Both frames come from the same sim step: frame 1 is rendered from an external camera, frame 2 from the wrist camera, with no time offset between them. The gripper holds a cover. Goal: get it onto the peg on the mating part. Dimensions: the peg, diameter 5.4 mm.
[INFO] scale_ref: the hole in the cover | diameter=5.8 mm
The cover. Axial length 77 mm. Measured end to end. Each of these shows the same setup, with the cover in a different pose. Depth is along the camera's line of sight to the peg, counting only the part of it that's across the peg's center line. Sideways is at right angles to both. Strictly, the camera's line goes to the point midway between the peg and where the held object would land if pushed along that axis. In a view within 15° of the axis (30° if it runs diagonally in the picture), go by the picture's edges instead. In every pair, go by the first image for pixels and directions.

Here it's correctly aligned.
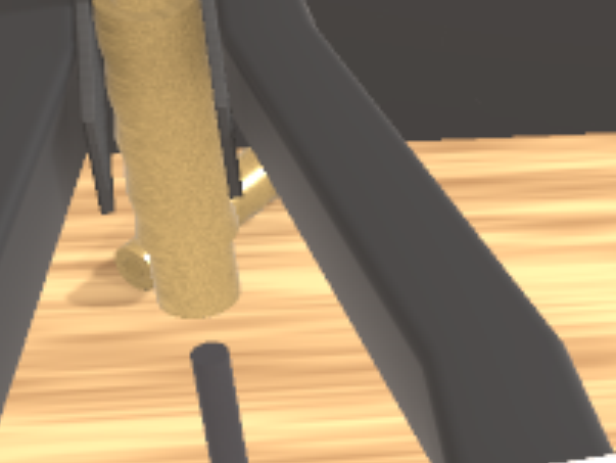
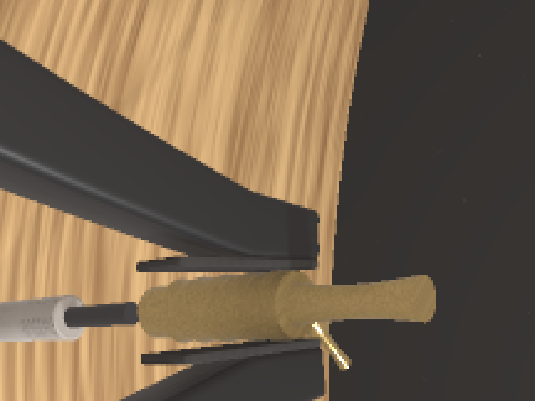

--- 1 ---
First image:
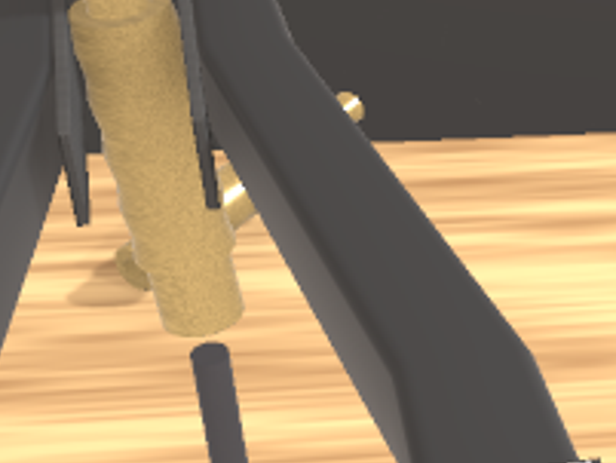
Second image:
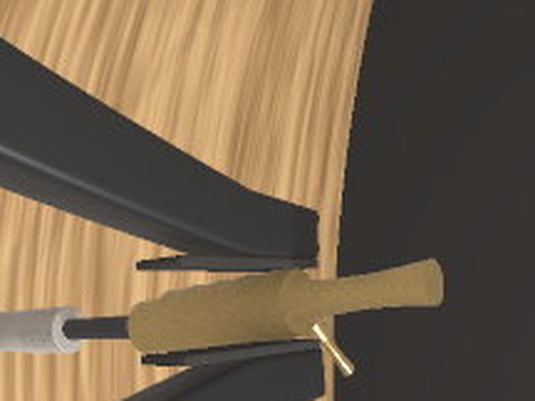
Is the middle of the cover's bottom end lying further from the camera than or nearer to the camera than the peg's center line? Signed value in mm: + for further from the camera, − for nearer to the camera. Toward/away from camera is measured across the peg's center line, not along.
-1.5

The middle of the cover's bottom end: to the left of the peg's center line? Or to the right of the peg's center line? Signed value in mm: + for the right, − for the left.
0.1

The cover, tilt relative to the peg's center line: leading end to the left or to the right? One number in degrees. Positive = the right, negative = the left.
4
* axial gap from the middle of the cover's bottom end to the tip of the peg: 8.0 mm

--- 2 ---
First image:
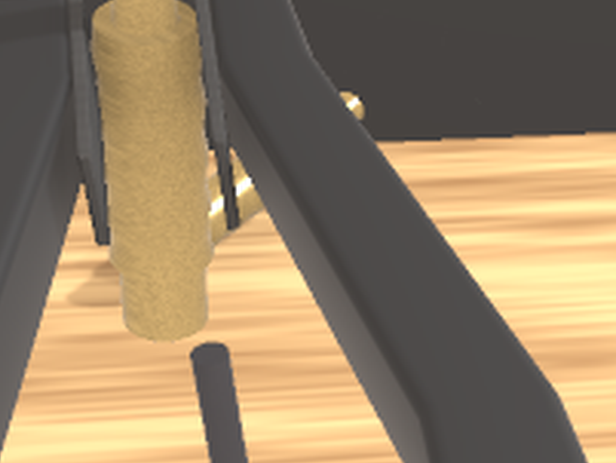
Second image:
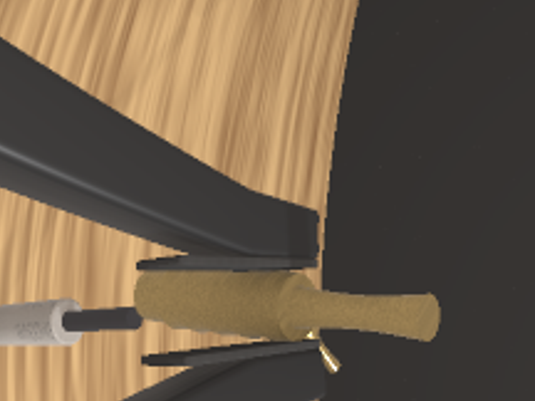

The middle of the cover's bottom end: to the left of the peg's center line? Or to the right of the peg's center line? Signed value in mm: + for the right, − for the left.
-4.9

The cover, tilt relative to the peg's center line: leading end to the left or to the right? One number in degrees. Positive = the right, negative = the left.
-5
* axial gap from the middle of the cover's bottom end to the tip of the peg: 7.5 mm

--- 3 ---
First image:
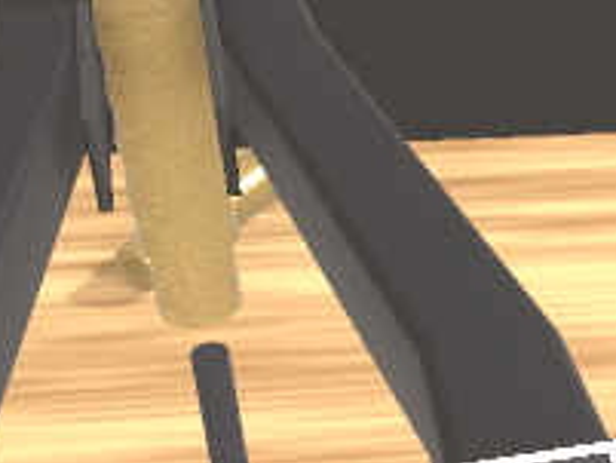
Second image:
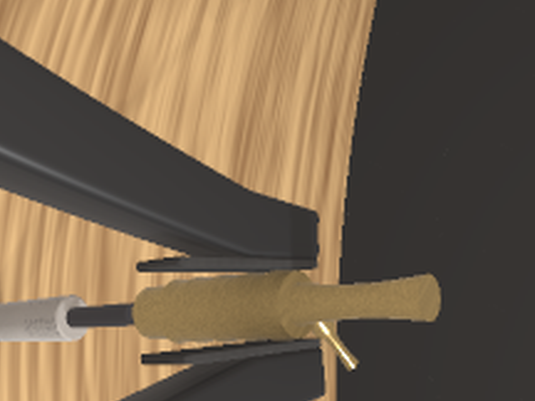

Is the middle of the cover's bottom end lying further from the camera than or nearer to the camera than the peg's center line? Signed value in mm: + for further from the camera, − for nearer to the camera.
-1.6

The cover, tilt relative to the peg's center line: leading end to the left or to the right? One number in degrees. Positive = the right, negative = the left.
0
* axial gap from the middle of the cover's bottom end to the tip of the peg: 10.1 mm

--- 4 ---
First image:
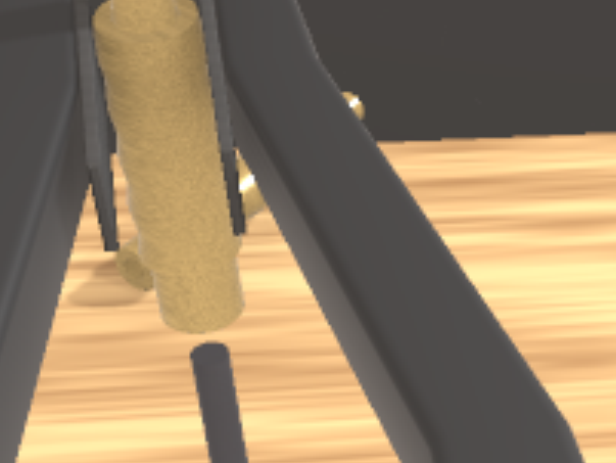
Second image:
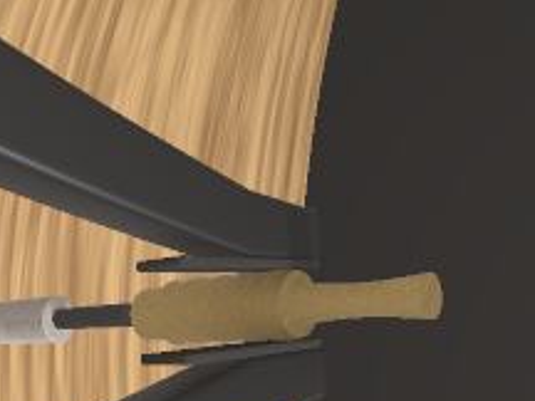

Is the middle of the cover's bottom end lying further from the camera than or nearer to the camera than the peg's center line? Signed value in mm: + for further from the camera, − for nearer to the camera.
-1.3

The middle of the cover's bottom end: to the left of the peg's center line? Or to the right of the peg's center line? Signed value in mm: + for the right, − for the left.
0.2

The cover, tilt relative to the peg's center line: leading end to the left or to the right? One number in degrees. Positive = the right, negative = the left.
1
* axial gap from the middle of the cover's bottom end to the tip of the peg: 9.1 mm
